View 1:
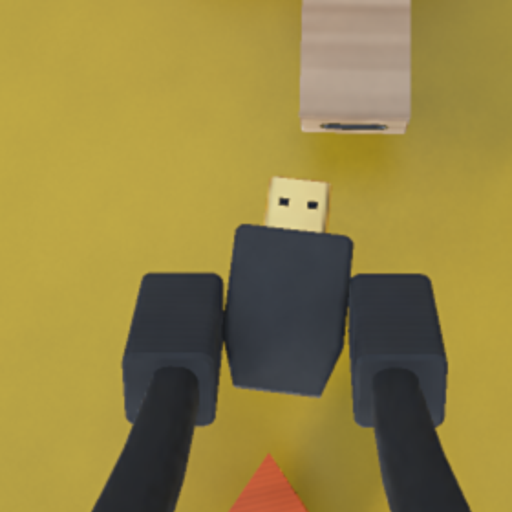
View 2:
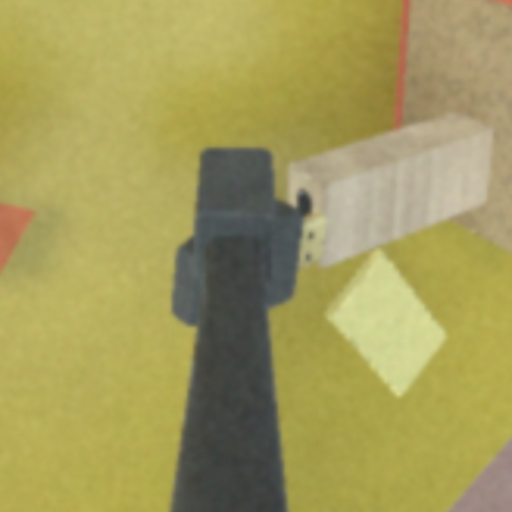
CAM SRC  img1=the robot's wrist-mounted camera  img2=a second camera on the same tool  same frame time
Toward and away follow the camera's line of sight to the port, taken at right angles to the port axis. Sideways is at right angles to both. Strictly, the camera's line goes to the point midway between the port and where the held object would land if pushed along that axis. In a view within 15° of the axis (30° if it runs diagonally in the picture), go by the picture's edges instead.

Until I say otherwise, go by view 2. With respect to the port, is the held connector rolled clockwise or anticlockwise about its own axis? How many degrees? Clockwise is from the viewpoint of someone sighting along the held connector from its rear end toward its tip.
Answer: 2° clockwise

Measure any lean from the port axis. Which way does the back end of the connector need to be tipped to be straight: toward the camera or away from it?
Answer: The back end needs to be tipped away from the camera.

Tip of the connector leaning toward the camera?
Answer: No

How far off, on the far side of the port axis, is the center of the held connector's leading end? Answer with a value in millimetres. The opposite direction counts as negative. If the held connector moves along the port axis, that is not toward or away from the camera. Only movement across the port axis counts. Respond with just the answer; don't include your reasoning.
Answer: -16.9

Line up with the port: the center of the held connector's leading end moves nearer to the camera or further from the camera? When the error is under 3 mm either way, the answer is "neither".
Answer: Further

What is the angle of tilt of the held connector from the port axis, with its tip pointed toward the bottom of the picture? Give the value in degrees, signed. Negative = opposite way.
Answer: 0

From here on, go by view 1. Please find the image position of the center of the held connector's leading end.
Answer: [301, 180]

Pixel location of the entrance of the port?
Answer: [354, 126]

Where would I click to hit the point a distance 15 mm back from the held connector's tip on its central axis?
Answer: [287, 297]

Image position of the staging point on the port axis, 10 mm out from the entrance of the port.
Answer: [353, 195]

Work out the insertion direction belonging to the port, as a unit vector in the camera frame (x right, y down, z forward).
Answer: [0.03, -0.97, 0.25]

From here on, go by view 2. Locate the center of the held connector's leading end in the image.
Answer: [318, 236]

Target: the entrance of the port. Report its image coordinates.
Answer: [304, 216]

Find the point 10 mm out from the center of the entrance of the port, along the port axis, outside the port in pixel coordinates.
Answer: [257, 233]

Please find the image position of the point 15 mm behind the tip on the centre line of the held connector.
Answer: [245, 263]

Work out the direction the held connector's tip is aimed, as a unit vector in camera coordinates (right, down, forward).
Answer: [0.75, -0.13, 0.65]

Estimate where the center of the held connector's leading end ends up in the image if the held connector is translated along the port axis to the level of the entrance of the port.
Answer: [370, 217]

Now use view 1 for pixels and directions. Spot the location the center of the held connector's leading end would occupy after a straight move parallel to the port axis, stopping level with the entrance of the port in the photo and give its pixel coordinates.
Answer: [303, 101]

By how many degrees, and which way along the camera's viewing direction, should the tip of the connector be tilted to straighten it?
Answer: 6° toward the camera

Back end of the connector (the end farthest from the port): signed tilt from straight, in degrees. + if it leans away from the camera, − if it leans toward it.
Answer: -6°
